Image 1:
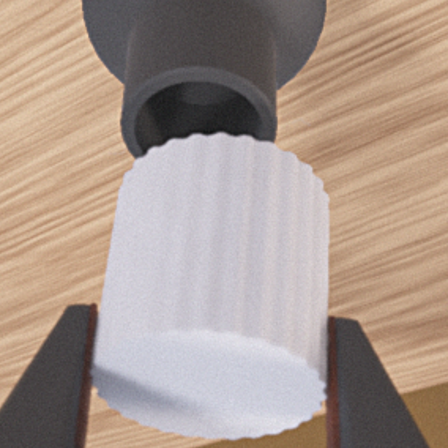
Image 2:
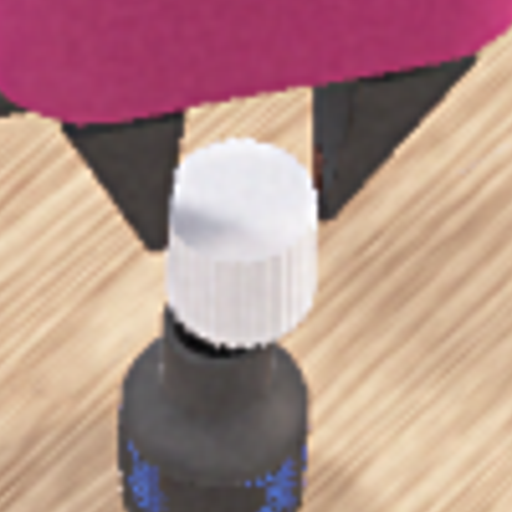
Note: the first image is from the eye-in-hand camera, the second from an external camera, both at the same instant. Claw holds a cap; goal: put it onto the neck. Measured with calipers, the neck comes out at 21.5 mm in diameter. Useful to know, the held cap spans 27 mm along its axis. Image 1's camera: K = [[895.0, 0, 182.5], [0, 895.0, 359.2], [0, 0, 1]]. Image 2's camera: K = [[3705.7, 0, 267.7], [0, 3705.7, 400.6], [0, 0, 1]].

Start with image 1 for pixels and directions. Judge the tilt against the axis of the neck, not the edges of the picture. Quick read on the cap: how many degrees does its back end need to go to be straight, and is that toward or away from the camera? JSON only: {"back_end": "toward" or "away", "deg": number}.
{"back_end": "toward", "deg": 3}
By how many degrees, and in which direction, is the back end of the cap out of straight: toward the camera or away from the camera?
3°, away from the camera
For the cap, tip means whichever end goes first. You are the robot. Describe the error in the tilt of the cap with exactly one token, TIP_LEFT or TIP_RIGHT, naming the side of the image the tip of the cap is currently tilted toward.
TIP_RIGHT
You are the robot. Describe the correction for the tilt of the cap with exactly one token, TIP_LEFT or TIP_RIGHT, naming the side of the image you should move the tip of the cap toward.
TIP_LEFT
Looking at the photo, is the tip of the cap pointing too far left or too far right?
It's pointing too far right.
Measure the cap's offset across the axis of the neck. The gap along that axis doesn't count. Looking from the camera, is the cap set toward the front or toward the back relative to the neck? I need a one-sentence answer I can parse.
It is set toward the back.
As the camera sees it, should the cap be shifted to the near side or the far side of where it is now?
the near side
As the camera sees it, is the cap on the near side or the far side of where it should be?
the far side
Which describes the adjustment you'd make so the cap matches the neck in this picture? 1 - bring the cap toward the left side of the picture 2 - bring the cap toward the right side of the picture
1
